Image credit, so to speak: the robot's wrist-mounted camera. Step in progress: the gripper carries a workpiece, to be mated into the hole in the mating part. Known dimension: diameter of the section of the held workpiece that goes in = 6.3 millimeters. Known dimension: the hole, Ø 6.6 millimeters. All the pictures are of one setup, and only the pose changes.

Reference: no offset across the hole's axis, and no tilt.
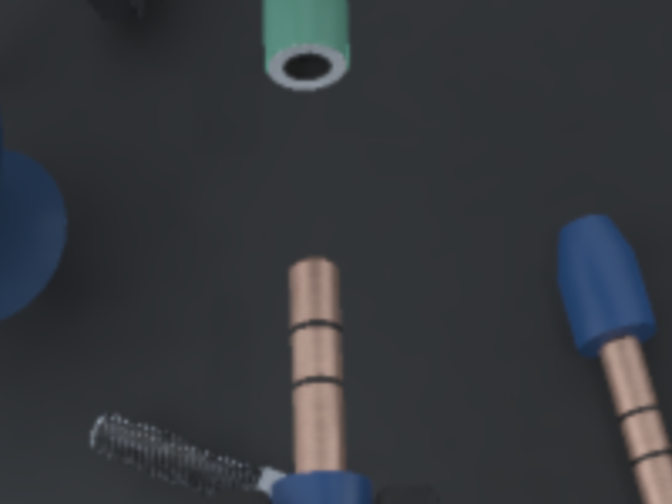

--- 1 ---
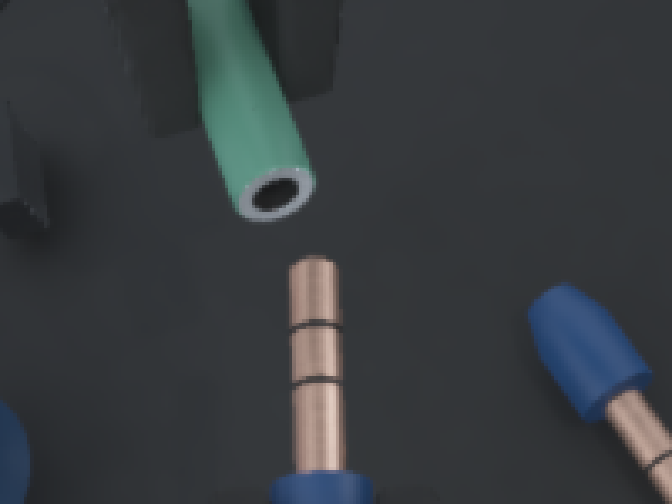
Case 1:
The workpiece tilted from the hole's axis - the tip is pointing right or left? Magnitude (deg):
17 degrees right

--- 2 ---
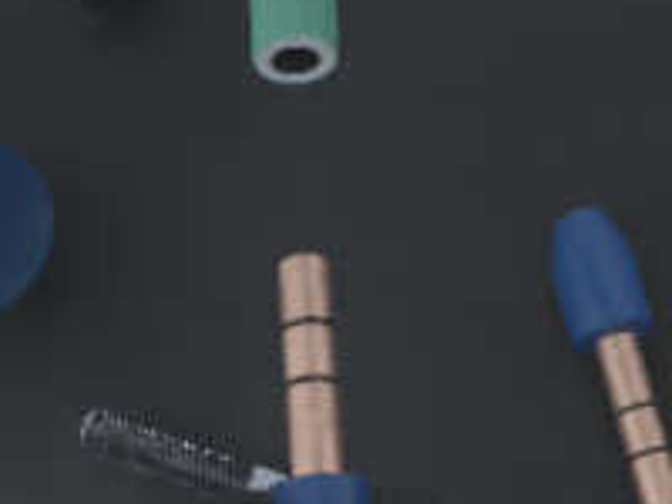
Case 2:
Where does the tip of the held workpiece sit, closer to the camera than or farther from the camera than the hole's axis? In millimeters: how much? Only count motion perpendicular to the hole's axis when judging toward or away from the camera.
1.5 mm farther
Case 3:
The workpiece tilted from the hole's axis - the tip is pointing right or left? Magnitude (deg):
2 degrees left

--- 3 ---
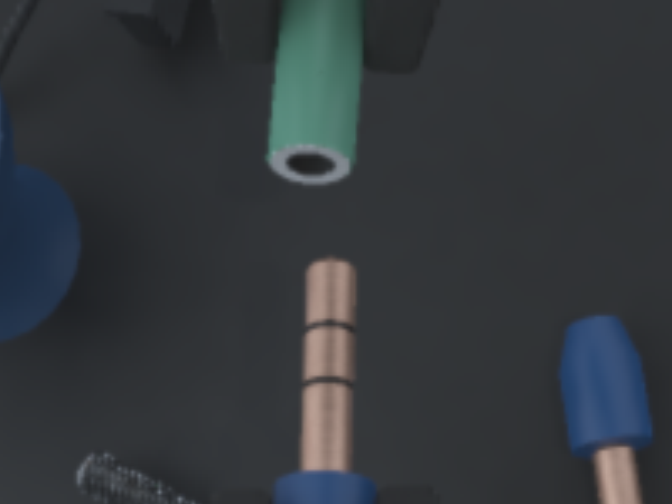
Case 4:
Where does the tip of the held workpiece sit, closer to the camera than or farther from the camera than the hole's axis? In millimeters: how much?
0.9 mm farther
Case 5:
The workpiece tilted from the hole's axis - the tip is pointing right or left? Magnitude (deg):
3 degrees left
